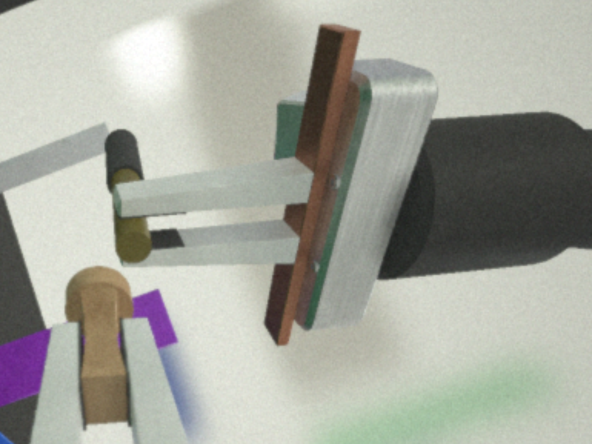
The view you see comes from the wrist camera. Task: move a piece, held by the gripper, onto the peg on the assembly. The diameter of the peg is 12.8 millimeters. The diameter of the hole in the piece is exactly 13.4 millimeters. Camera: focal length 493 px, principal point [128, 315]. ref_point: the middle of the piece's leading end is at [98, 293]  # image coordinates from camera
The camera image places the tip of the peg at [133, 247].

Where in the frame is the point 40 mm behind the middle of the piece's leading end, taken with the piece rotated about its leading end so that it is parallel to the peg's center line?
[98, 388]
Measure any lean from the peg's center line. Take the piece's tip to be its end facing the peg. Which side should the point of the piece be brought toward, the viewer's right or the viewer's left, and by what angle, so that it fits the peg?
The viewer's right, 2°
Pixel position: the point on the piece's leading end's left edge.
[65, 296]
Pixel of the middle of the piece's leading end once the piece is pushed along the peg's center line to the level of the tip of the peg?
[98, 250]
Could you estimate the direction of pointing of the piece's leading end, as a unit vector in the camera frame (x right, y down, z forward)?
[-0.09, -0.58, 0.81]
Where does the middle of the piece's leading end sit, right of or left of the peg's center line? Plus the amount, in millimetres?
Left, 12.3 mm
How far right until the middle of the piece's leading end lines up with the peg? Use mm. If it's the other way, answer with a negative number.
12.3
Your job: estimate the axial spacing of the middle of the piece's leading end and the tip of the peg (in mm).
26.3 mm
